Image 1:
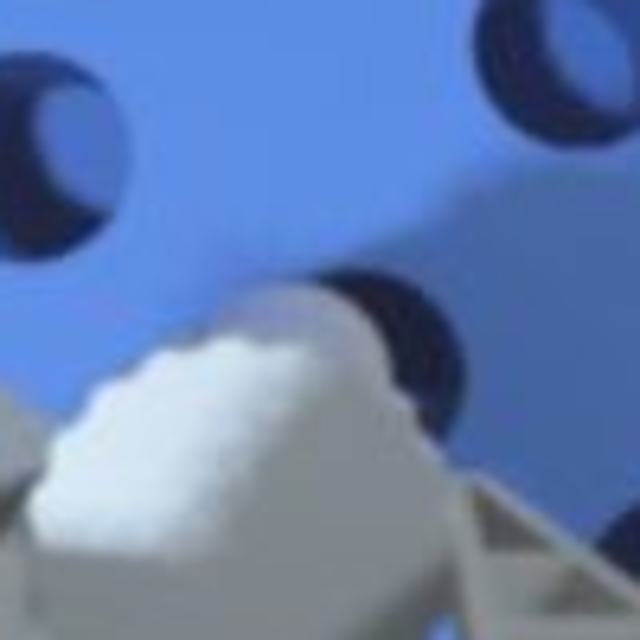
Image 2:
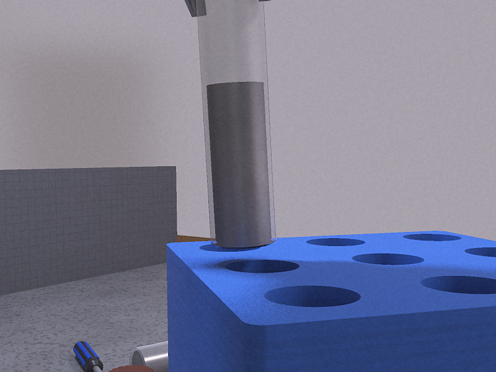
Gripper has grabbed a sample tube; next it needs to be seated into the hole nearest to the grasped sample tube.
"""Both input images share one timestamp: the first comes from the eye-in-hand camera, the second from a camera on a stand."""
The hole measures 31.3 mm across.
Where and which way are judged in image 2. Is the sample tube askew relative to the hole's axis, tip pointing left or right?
Right
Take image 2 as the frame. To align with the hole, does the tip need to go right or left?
Right
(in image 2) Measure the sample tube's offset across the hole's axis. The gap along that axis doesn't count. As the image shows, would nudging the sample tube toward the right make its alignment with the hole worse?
No
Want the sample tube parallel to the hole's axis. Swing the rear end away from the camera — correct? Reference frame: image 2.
Yes
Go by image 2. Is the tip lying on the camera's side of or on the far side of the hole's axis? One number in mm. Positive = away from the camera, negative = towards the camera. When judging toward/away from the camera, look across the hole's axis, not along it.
6.0
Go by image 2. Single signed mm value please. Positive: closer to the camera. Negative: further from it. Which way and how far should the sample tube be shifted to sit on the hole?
6.0
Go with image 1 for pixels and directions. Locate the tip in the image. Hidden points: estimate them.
(289, 383)
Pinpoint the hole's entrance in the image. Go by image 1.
(358, 377)
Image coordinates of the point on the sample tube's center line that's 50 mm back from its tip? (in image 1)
(275, 432)
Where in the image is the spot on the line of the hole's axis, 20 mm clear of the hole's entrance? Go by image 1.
(358, 384)
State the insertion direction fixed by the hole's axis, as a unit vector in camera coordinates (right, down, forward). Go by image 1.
[0.02, -0.05, 1.00]
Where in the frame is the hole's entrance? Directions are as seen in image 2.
(262, 266)
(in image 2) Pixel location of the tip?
(243, 243)
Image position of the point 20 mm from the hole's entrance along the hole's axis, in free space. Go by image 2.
(261, 218)
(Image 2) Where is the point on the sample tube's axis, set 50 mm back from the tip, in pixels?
(237, 125)
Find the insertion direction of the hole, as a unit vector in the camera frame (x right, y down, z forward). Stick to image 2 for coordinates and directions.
[0.01, 1.00, 0.04]
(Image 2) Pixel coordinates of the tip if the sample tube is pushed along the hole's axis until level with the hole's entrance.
(244, 263)
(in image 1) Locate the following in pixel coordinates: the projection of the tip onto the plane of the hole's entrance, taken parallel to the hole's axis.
(291, 380)
